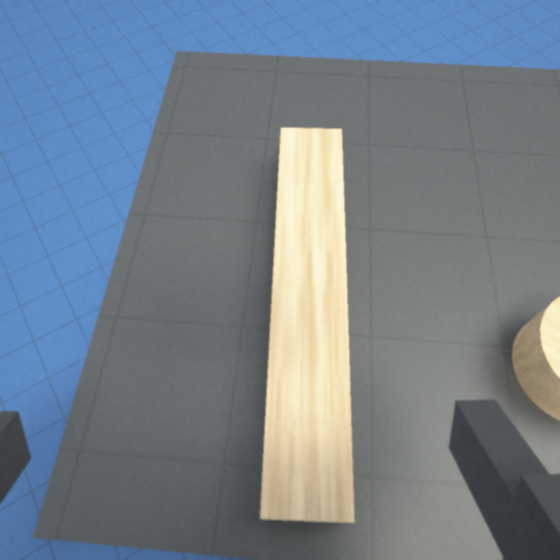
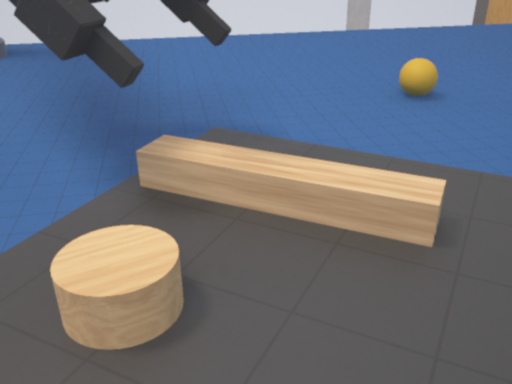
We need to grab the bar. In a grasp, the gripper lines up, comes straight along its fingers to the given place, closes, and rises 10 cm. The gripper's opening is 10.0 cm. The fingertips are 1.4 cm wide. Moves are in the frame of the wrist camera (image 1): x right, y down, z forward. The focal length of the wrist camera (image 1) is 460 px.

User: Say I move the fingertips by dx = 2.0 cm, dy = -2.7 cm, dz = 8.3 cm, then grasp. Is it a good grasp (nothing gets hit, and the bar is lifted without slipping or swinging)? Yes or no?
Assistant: Yes

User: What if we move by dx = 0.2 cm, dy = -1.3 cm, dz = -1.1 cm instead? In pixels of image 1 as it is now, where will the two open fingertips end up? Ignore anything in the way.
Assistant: [7, 389] and [476, 377]
